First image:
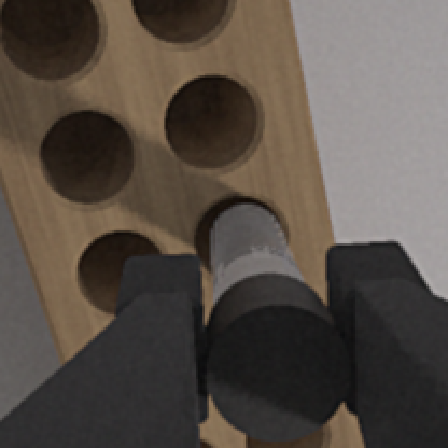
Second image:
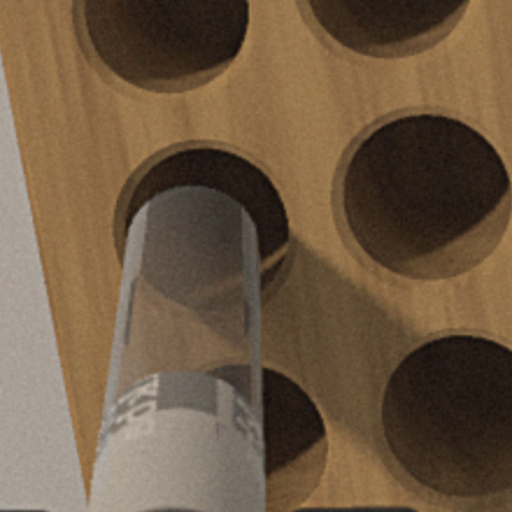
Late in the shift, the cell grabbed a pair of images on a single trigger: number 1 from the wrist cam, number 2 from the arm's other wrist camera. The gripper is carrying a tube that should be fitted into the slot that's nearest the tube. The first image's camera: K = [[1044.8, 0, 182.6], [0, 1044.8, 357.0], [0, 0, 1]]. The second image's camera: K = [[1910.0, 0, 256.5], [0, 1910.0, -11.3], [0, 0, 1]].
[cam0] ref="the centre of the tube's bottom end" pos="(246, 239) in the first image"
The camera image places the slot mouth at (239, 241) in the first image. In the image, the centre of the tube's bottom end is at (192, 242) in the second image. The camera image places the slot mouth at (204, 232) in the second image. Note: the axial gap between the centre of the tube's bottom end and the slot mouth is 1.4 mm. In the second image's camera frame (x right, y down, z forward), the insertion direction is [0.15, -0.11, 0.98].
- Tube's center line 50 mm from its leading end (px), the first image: (263, 312)
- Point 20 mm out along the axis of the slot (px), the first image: (265, 284)
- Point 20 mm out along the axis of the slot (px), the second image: (161, 289)
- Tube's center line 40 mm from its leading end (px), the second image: (179, 466)
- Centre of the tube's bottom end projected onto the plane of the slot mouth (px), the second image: (195, 239)
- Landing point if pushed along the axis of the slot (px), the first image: (244, 236)
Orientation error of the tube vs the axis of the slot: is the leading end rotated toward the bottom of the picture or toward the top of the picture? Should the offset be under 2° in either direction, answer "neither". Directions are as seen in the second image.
Up
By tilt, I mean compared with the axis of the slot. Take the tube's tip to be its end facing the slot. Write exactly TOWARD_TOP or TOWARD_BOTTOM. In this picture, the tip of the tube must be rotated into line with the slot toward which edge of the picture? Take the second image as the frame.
TOWARD_BOTTOM
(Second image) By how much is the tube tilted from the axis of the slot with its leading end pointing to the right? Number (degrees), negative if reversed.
-9
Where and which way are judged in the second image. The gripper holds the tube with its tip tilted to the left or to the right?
The tip is tilted to the left.
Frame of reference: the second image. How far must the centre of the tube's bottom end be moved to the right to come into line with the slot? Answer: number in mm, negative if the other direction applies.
0.9
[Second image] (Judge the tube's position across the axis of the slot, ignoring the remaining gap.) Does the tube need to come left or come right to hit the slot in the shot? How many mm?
Right, 0.9 mm
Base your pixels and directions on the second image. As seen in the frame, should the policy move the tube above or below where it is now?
Above
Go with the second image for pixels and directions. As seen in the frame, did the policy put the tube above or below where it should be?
Below
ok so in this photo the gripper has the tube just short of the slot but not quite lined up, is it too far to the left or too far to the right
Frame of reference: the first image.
too far to the right
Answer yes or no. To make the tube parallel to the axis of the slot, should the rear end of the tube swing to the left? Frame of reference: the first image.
No
